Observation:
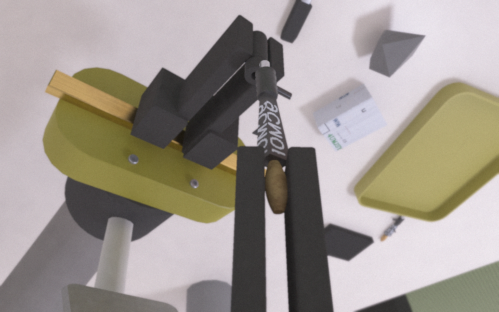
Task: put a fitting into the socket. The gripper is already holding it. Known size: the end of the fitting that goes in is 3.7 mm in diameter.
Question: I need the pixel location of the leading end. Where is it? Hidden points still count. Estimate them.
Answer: [264, 63]

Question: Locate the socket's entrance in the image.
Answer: [256, 75]

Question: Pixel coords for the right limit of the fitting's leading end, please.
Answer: [269, 63]

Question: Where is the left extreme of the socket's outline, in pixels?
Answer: [250, 76]

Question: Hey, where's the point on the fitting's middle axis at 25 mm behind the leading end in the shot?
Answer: [269, 119]

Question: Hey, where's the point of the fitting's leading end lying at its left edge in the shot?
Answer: [259, 64]

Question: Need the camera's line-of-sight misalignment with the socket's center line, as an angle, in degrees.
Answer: 40

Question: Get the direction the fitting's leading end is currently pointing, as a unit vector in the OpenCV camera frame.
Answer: [-0.05, -0.84, 0.53]

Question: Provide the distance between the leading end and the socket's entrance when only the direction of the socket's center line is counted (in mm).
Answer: 4

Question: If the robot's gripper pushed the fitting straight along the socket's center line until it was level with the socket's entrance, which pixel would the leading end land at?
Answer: [264, 56]

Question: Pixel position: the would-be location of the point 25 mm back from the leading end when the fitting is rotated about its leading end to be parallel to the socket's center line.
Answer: [265, 114]

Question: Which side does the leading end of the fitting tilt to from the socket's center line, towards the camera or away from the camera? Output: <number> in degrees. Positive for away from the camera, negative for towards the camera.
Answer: -5

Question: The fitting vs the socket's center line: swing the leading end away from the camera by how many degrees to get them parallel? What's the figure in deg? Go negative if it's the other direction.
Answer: +5

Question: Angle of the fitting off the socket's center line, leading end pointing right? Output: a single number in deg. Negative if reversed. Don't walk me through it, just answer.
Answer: -3

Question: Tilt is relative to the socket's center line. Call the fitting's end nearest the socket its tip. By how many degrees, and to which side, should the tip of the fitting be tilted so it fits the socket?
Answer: 3° to the right

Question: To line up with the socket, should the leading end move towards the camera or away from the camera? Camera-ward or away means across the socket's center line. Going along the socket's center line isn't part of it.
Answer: away

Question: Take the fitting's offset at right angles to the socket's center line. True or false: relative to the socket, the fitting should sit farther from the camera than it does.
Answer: True
